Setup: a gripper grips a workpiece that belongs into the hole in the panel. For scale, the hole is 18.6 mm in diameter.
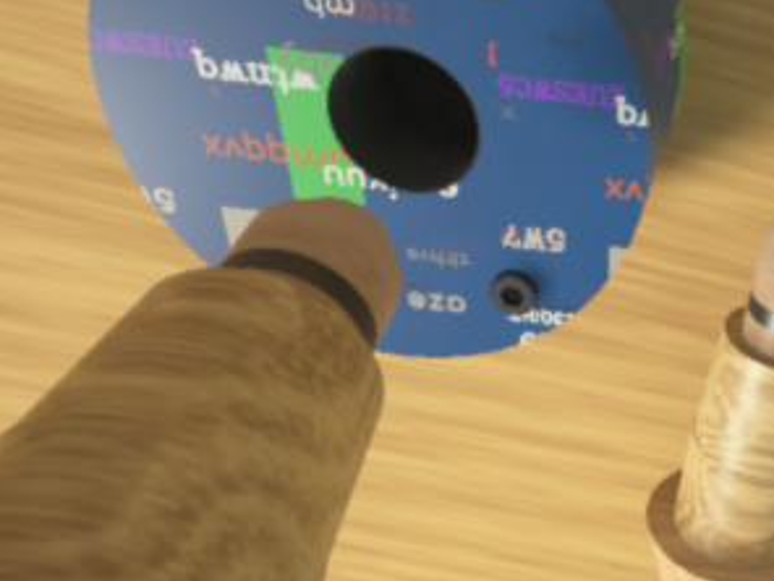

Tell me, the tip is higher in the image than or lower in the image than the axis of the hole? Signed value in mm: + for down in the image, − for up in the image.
+4.4

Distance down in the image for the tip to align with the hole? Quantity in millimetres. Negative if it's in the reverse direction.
-4.4

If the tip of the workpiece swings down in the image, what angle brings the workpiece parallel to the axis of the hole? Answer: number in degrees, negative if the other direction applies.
+5.9
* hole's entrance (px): (404, 122)
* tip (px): (343, 237)
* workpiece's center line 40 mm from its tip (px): (186, 488)
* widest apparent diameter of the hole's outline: 161 px
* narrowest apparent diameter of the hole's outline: 127 px
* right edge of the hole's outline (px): (476, 122)

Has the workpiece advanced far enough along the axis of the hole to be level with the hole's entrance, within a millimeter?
no
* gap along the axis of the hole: 24.4 mm
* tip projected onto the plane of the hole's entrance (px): (411, 155)
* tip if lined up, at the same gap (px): (333, 201)
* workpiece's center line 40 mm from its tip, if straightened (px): (166, 451)
